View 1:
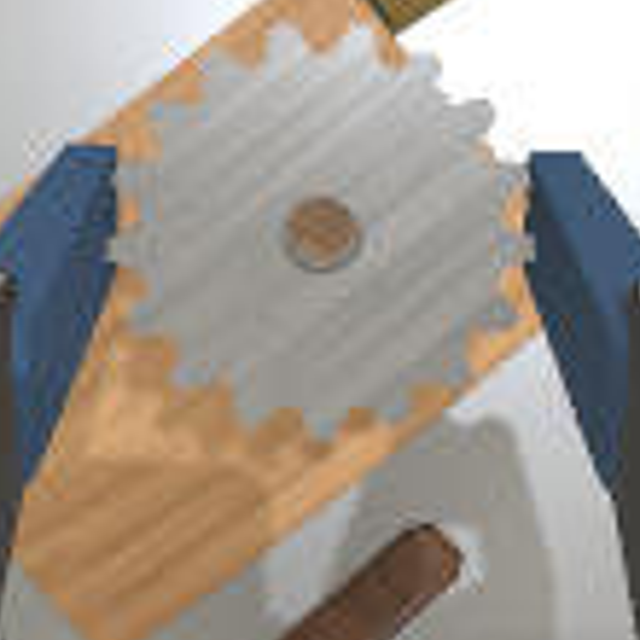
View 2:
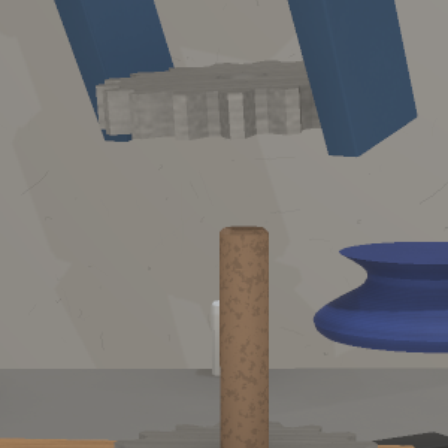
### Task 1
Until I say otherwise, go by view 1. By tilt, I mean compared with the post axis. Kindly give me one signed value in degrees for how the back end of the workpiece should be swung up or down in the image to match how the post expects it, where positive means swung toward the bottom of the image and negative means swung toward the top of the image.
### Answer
-6°
